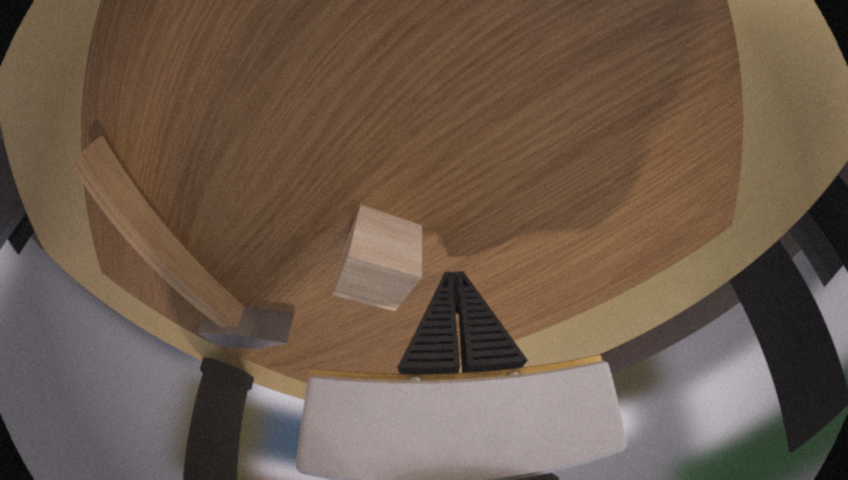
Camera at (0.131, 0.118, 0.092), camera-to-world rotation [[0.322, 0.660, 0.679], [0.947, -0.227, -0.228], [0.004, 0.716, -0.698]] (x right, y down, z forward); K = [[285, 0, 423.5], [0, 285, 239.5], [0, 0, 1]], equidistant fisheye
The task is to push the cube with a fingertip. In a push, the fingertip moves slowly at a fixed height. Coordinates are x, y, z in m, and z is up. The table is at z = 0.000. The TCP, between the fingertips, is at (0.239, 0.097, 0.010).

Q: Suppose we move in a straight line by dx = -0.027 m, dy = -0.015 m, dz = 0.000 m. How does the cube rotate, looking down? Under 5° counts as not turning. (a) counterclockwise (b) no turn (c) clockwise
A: a

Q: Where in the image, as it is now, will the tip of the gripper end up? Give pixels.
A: (402, 246)

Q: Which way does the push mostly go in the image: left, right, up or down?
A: left
